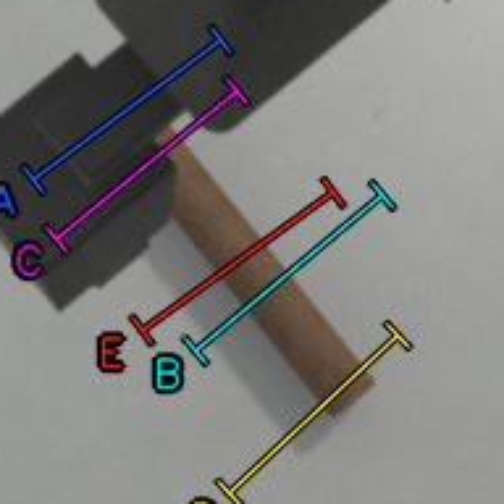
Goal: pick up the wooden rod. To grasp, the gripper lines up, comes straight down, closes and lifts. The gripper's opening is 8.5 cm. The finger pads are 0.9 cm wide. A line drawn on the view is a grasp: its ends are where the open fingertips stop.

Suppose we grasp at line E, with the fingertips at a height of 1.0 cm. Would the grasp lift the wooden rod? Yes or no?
Yes
